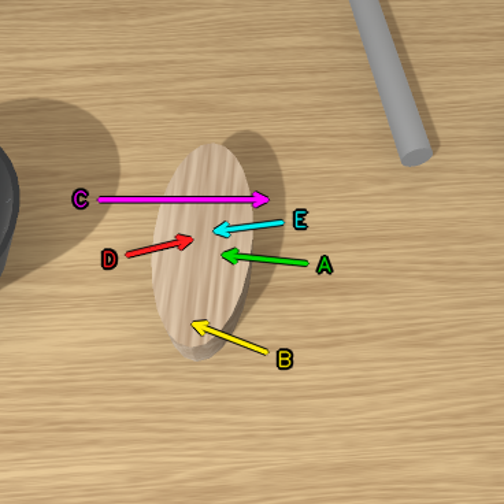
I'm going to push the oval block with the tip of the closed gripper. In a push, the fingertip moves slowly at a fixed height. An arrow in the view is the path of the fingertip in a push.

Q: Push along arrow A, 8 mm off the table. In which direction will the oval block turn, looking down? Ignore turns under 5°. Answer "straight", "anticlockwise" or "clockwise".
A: straight
